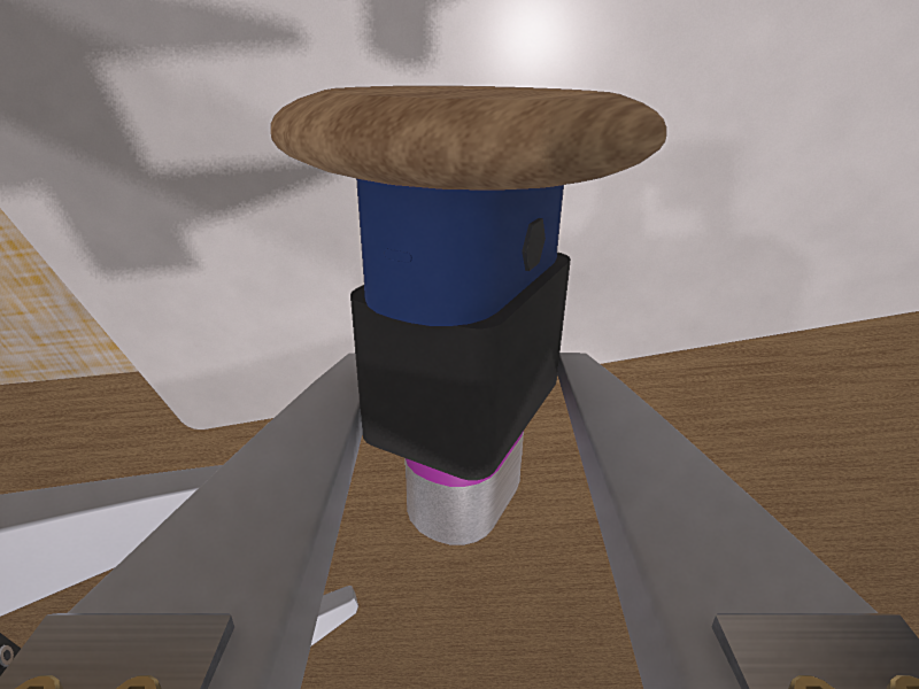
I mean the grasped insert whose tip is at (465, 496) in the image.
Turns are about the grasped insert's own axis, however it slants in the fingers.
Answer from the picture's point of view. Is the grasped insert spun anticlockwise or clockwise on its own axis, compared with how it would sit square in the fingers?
clockwise
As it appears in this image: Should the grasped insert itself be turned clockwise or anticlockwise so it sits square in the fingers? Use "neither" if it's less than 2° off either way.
anticlockwise
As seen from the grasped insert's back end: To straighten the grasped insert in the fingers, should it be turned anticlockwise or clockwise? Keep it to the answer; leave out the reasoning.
anticlockwise
